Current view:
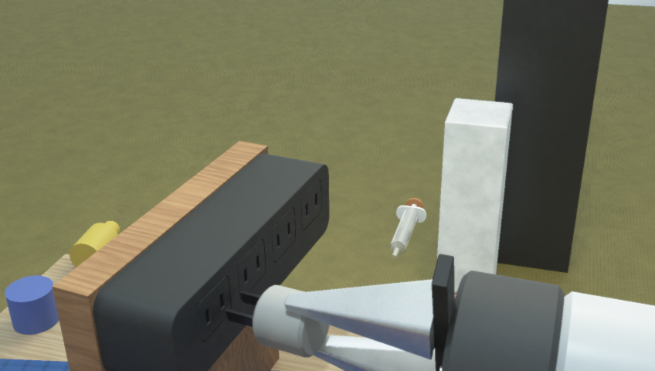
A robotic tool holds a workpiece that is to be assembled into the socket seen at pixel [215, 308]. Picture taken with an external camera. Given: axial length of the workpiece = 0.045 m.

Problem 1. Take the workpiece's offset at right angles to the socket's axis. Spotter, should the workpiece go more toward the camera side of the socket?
Yes

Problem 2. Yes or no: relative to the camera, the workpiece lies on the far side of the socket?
Yes

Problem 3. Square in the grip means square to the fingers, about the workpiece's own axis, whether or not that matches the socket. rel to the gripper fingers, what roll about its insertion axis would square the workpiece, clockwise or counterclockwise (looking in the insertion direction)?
counterclockwise

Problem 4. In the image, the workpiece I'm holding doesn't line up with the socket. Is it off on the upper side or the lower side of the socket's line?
upper

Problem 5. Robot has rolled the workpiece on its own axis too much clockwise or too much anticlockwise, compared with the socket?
anticlockwise

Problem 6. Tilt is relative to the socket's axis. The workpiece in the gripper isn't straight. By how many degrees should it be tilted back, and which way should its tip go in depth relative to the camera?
7.0°, tip toward the camera

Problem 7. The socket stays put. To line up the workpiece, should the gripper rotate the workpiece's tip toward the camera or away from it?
Rotate the tip 7.0° toward the camera.
